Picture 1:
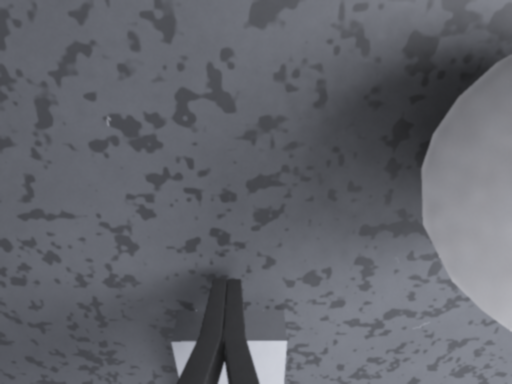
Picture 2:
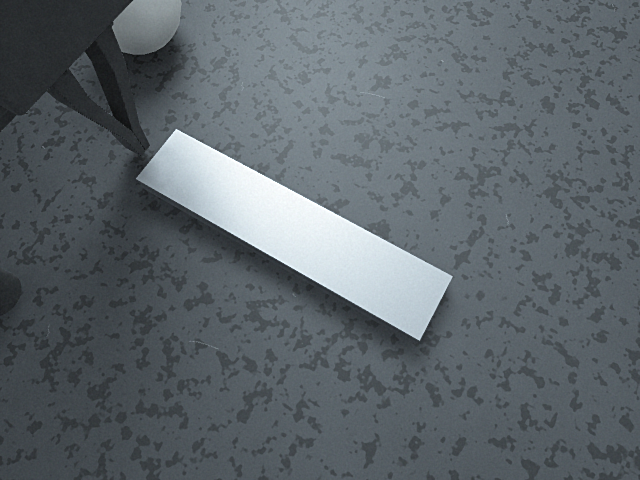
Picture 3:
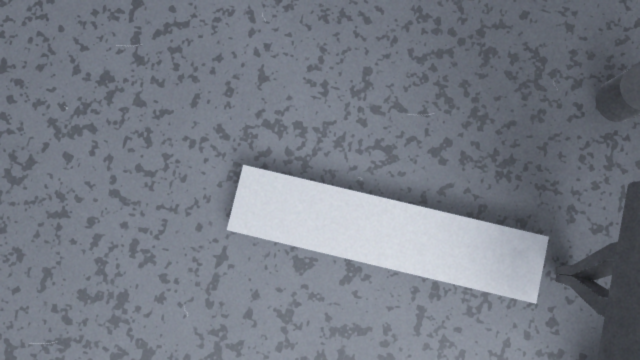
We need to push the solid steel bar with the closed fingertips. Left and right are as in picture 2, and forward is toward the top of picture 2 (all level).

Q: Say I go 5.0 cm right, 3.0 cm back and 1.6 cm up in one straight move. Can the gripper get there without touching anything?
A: No.
